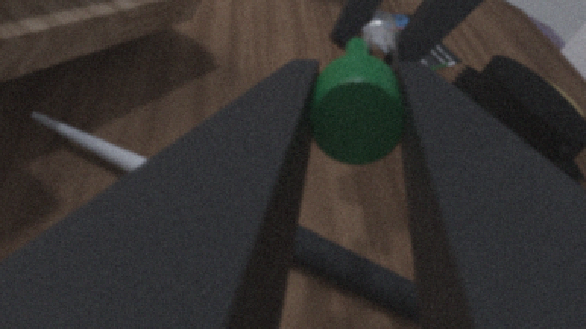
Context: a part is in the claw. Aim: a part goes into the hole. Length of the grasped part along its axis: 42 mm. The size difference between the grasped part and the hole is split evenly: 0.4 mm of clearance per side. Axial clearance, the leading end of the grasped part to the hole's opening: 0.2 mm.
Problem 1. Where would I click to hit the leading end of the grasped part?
(357, 48)
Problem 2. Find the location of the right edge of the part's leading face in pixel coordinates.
(368, 48)
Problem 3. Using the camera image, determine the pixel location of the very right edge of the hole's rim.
(393, 60)
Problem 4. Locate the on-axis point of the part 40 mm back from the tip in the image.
(357, 118)
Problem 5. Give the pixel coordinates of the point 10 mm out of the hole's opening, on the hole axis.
(381, 75)
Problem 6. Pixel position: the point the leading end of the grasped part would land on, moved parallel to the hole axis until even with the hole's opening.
(357, 48)
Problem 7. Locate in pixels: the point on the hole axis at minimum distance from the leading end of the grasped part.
(380, 61)
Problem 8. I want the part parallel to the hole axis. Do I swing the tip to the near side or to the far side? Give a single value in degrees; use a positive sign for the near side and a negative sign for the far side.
0
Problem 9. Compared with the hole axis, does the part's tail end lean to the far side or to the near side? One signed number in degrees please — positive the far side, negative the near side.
0
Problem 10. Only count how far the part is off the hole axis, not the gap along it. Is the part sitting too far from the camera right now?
No
